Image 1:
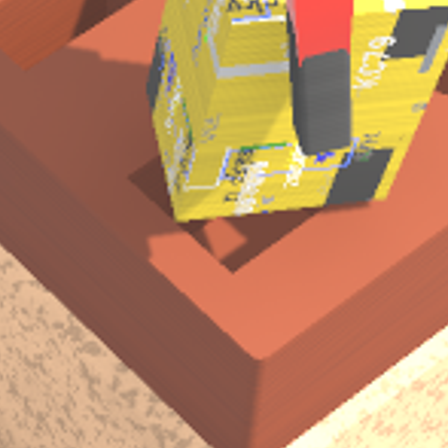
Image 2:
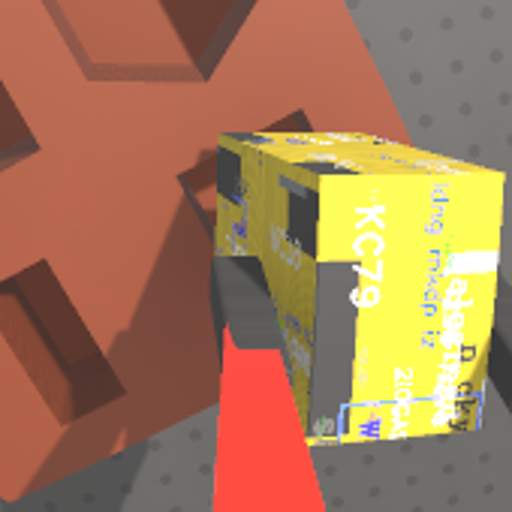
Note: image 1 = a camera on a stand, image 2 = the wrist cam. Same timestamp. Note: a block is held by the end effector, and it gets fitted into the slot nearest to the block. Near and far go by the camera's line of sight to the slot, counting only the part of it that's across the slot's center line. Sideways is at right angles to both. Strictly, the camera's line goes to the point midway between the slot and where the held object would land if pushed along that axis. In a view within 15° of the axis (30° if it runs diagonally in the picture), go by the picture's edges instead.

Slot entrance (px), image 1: (258, 169)
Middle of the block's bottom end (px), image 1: (264, 143)
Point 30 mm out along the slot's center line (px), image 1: (268, 77)
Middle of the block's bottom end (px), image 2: (284, 229)
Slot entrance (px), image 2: (282, 225)
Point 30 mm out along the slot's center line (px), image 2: (304, 262)
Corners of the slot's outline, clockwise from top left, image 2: (175, 176), (301, 107), (383, 271), (263, 335)
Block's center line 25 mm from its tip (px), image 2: (319, 252)
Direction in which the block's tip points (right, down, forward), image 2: [-0.12, -0.17, 0.98]
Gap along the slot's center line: 8 mm
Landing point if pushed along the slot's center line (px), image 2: (280, 221)
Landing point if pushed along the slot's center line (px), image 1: (261, 166)
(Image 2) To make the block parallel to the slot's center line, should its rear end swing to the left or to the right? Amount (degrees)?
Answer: 9 degrees left
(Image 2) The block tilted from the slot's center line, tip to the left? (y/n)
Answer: Yes
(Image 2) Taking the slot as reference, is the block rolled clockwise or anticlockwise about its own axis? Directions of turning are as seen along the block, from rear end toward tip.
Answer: Clockwise
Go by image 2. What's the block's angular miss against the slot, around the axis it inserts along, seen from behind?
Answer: 30 degrees clockwise
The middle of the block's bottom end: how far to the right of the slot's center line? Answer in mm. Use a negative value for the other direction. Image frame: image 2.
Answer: 0
